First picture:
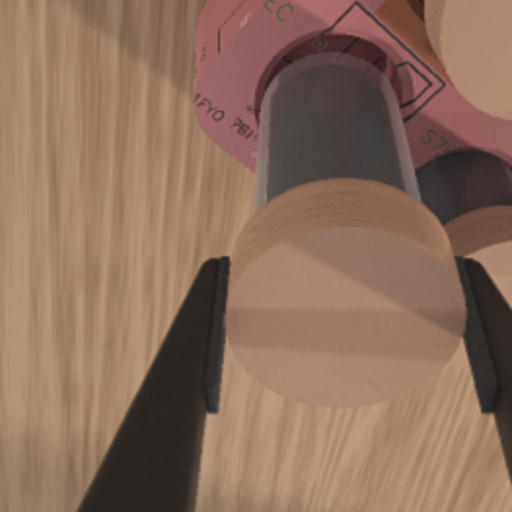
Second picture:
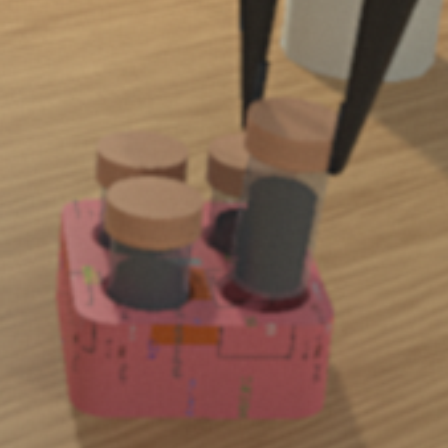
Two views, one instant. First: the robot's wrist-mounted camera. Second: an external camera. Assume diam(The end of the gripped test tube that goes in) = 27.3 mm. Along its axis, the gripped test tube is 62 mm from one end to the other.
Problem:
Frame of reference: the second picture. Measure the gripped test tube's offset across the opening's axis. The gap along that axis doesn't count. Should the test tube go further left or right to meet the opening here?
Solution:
left
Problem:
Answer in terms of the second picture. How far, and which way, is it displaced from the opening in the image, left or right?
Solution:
1.2 mm right
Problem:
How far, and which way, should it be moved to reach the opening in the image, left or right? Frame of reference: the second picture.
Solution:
1.2 mm left
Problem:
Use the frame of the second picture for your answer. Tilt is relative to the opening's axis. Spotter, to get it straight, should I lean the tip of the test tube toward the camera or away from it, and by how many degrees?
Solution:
Toward the camera, 3°
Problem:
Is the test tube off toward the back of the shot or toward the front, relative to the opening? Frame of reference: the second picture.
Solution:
Toward the front
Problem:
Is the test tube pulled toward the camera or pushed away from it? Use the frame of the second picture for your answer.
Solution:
pulled
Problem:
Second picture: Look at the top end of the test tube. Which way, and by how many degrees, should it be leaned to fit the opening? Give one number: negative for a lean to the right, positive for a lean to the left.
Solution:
+4°
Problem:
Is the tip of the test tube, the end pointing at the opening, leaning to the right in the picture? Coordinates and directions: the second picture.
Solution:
No
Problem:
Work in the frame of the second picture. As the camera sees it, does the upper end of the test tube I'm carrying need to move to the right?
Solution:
No
